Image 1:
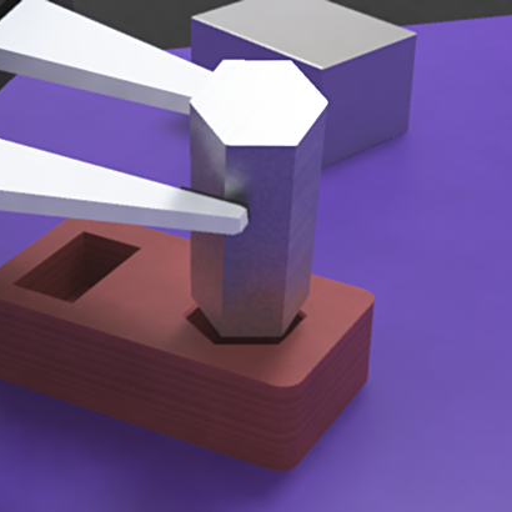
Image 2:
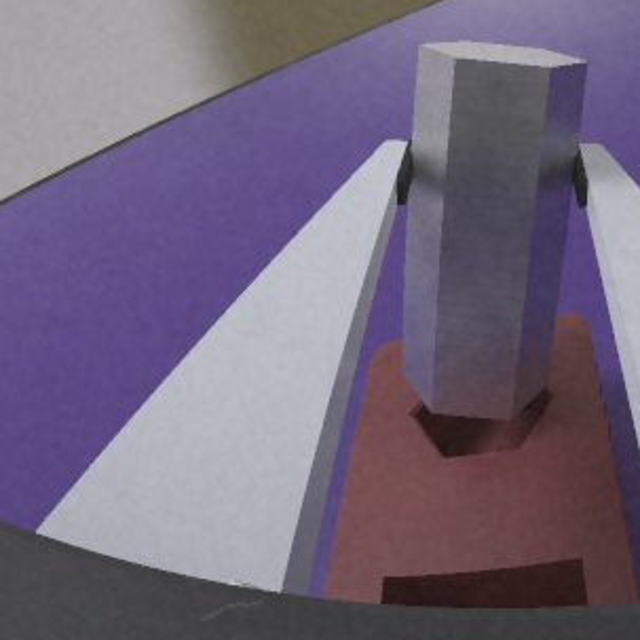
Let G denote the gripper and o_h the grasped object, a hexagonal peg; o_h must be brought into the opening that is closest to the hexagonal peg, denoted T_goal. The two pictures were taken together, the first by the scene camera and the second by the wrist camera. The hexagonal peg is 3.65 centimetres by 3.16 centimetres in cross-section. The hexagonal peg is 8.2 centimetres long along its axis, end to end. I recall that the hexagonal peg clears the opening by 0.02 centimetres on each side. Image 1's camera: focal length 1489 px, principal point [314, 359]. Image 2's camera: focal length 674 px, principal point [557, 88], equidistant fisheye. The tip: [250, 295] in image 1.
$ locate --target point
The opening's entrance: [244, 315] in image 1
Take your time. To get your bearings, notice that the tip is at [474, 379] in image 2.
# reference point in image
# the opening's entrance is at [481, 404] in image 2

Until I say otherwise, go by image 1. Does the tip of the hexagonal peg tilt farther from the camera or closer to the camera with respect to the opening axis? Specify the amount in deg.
20° farther
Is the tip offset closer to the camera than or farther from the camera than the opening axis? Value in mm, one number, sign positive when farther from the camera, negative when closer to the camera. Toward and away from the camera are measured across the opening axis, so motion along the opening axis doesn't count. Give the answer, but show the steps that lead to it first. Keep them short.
Image 1: tip at [250, 295], opening at [244, 315]
Image 2: tip at [474, 379], opening at [481, 404]
Let g be the gap along the axis, d the offset away from image 1's camera, and s the offset to the right in image 1
s ≈ 1.4 mm
In image 1 it looks 6.1 mm out along the axis: 0.85 g + 0.52 d = 6.1
In image 2 it looks 0.4 mm across the axis (right is positive): -0.98 d - 0.2 s = 0.4
Solving: g = 7.6 mm, d = -0.7 mm
=> -0.7
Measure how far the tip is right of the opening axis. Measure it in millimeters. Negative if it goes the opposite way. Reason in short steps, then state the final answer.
Tip at [250, 295], opening at [244, 315]
Gap along the axis ≈ 7.7 mm
Pushed straight in, it lands at [249, 316]
Its miss has a component of 4.6 px right
Scale that way ≈ 3.21 px/mm
Offset = 4.6 / 3.21 = 1.4 mm
=> 1.4
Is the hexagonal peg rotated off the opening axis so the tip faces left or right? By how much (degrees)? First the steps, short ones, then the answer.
Tip at [250, 295]
50 mm back along its center line: [255, 184]
If it were straight, that would be at [254, 147]
The difference has a component of 1.5 px right
At about 3.49 px/mm, that's 1.5 / 3.49 = 0.4 mm
Its rear end leans asin(0.4 / 50) = 0° that way
=> 0°
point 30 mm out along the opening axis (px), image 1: [247, 230]
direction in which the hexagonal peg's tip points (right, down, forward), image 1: [-0.06, 0.59, 0.80]
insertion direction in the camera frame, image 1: [-0.05, 0.84, 0.55]
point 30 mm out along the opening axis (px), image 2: [449, 316]
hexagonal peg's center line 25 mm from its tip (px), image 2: [481, 293]
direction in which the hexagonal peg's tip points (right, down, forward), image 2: [-0.11, 0.98, 0.16]
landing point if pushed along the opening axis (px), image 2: [481, 400]
